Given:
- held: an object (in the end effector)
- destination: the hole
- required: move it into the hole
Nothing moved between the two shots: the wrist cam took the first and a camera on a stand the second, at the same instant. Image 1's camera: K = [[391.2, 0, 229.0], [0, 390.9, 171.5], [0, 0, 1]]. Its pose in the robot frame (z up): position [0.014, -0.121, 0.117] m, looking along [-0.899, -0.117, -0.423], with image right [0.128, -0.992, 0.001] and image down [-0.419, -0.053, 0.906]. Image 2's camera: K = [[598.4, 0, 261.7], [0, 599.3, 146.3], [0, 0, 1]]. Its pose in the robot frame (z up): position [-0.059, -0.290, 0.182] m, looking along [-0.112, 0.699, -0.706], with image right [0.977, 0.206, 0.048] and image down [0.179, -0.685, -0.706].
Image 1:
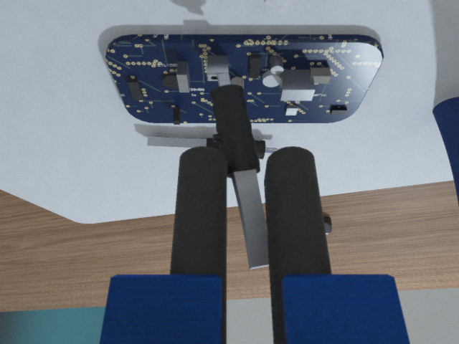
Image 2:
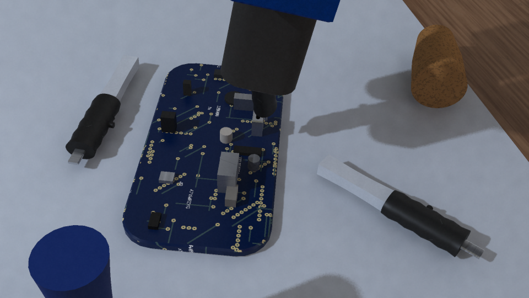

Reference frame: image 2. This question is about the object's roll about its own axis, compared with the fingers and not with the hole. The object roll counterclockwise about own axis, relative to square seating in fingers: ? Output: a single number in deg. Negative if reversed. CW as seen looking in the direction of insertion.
-7
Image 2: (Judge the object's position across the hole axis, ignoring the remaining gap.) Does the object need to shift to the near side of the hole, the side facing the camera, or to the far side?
far
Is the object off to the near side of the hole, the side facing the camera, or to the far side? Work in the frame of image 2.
near
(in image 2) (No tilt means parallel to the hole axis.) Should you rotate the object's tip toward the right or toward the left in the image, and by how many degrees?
Toward the left, 7°
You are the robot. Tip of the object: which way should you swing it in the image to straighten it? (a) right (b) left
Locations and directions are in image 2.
b
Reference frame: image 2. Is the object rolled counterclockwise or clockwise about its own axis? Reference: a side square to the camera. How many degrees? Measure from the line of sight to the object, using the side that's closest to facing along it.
Can't tell exactly from this view: somewhere between 30° clockwise and 1° counterclockwise. I'd look again from closer, or from another side.
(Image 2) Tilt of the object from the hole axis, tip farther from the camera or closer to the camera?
farther
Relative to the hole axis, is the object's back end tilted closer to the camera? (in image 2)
yes
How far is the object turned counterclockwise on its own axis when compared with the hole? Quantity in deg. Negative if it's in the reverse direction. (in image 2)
-6
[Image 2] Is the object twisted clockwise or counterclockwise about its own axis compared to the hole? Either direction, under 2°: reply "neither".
clockwise
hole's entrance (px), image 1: (217,77)
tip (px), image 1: (222,74)
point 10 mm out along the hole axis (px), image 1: (217,103)
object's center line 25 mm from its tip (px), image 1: (238,147)
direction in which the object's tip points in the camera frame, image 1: [-0.18, -0.93, 0.31]
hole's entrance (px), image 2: (258,115)
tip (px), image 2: (266,116)
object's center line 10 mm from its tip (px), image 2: (264,99)
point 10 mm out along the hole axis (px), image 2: (259,93)
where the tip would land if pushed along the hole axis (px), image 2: (266,119)
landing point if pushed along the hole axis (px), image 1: (223,71)
